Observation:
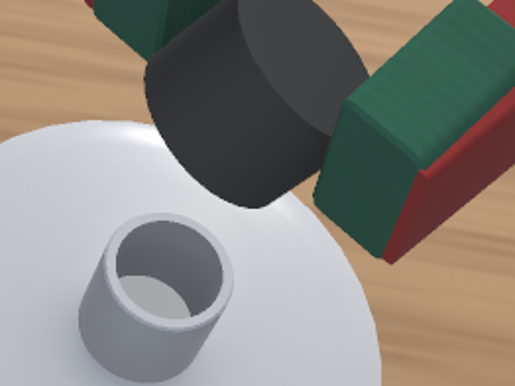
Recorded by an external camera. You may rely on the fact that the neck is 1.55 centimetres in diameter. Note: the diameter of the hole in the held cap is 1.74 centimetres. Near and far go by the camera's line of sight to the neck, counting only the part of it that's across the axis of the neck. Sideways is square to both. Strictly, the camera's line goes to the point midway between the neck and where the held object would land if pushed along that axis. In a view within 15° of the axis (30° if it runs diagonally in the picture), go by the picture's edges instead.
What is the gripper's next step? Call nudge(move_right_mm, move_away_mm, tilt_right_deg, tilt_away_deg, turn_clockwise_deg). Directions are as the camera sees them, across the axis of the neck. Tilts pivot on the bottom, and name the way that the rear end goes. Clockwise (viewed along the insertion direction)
nudge(2.9, -1.8, -23, -25, 0)
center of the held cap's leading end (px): (211, 128)
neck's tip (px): (169, 269)
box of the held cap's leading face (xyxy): [141, 49, 279, 210]
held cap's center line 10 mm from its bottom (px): (280, 78)
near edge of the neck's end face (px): (142, 321)
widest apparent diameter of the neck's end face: 135 px
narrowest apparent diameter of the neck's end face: 115 px
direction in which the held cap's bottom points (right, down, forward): [-0.57, 0.53, 0.62]
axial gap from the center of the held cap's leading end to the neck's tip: 29 mm
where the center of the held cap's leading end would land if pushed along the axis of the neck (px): (152, 245)
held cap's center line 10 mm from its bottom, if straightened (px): (234, 81)
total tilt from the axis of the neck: 34°
